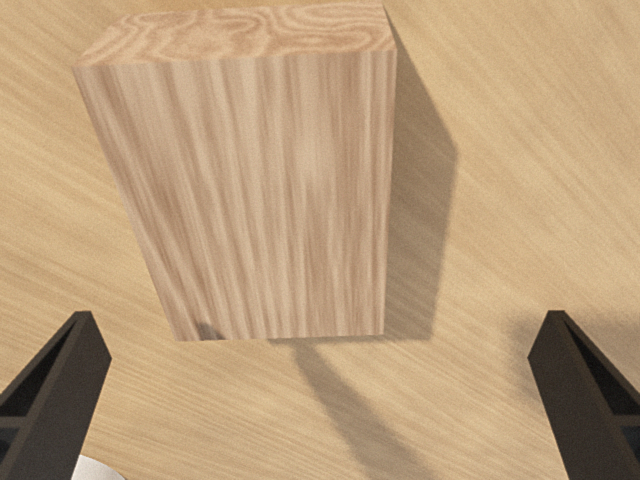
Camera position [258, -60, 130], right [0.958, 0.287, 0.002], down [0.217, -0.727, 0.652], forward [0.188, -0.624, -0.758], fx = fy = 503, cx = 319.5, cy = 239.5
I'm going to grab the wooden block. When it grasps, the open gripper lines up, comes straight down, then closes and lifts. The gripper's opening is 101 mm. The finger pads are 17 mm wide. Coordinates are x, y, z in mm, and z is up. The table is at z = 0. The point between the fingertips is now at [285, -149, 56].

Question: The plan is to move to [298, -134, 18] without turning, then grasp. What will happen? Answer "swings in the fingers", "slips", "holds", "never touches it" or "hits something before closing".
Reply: hits something before closing
